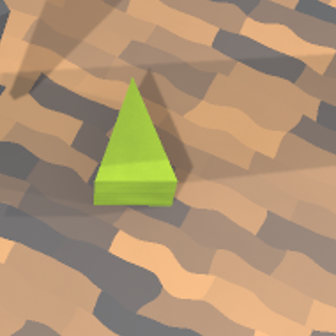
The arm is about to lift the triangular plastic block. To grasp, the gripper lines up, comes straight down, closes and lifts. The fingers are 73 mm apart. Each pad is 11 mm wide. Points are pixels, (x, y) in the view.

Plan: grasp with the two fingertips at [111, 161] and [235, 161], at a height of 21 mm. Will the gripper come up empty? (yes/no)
yes
